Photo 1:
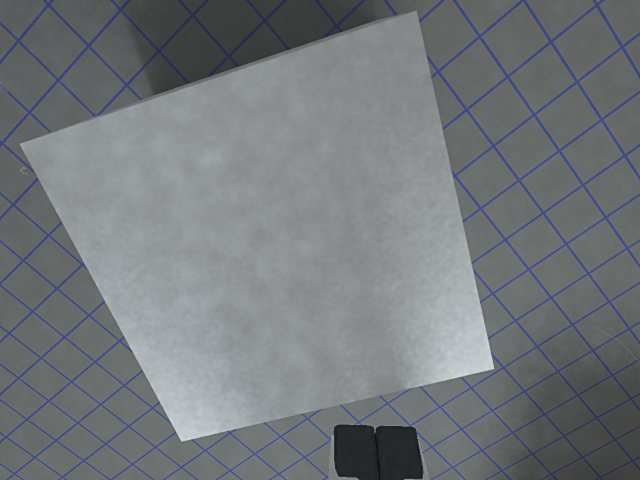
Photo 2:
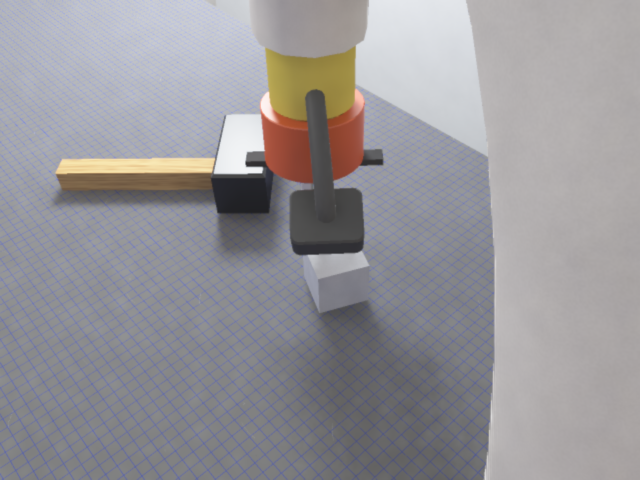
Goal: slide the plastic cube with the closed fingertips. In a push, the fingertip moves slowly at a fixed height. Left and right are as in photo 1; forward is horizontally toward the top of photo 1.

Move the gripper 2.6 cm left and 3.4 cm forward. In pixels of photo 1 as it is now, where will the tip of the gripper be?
(225, 276)

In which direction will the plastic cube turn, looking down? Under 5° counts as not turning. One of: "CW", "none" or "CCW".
CW
